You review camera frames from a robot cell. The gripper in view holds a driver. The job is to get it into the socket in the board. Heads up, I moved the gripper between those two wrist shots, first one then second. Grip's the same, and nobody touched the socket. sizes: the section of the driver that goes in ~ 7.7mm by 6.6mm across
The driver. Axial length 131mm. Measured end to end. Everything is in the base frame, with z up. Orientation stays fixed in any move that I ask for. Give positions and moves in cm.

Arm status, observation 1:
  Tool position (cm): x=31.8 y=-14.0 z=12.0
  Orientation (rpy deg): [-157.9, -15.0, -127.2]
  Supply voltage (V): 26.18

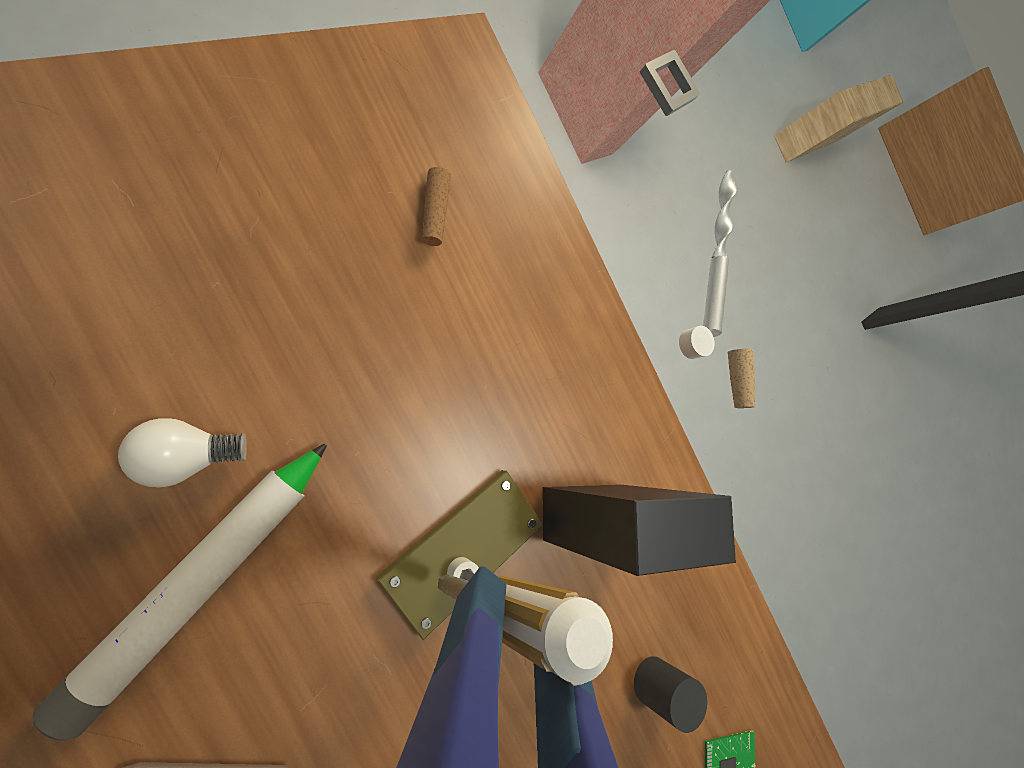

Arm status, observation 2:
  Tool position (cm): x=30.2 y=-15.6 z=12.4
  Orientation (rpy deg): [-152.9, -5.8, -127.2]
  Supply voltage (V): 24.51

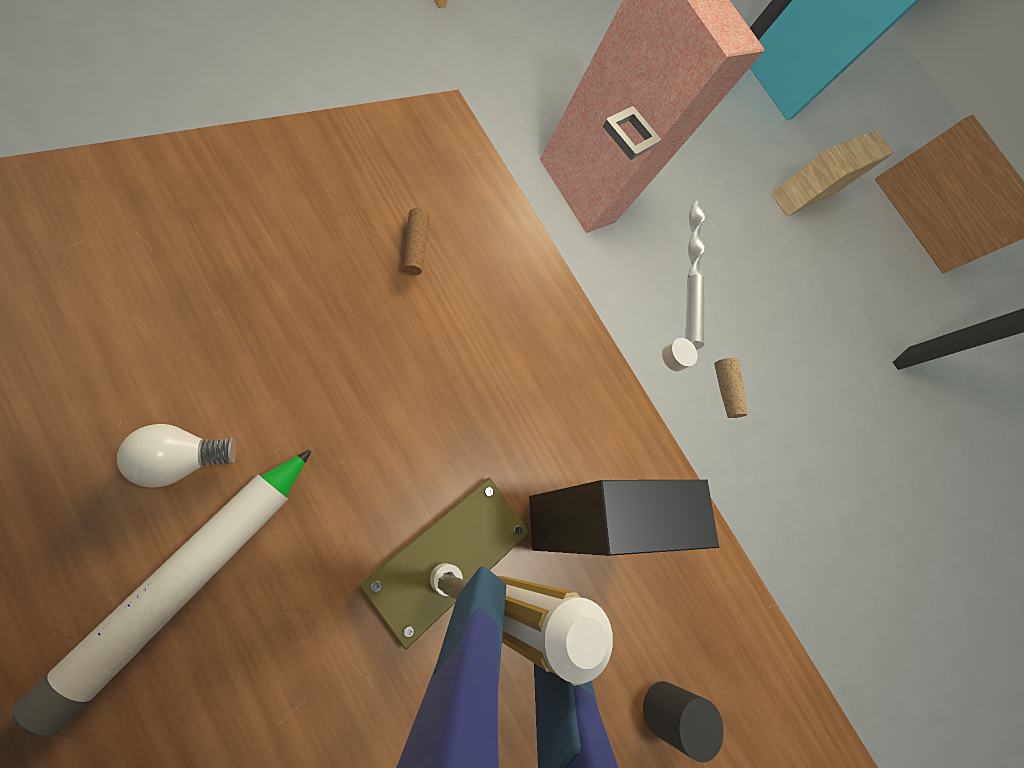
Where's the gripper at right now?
x=30.2 y=-15.6 z=12.4
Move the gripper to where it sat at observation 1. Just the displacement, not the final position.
x=1.6 y=1.6 z=-0.4
